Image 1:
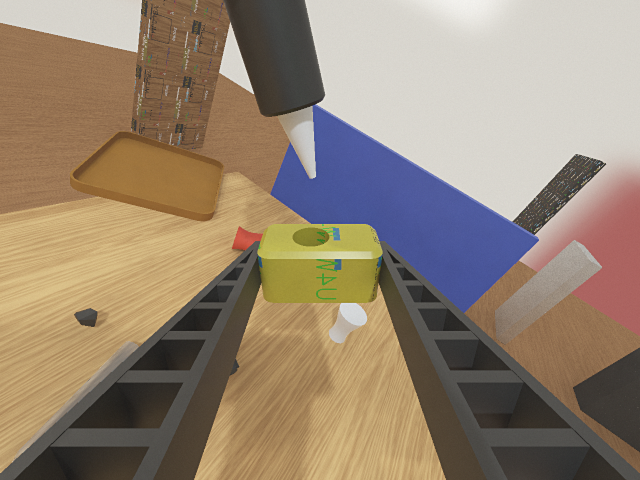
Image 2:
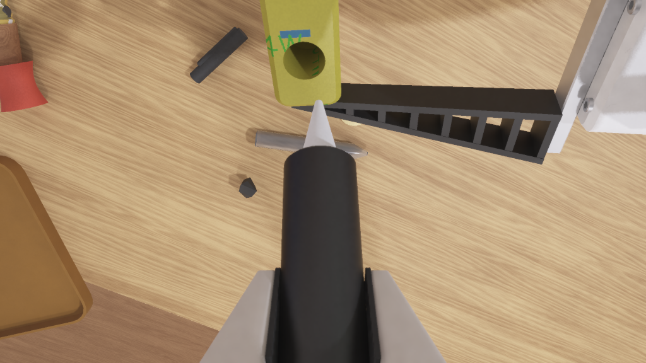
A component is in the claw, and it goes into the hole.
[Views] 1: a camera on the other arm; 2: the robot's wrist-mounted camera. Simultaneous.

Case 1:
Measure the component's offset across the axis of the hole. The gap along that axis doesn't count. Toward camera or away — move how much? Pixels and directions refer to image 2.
1.7 mm away from the camera.
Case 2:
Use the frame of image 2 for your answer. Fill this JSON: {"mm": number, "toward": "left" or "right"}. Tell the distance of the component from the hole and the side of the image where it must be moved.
{"mm": 5.1, "toward": "left"}
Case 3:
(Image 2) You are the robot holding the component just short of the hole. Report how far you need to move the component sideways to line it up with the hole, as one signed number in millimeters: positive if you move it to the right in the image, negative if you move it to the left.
-5.1 mm
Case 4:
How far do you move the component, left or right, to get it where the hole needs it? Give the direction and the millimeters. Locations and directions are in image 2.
5.1 mm left
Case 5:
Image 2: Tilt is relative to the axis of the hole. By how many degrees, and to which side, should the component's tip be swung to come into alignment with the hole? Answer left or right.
2 degrees, right
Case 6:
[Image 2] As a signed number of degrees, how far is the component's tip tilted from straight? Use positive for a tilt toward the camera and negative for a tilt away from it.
+14°
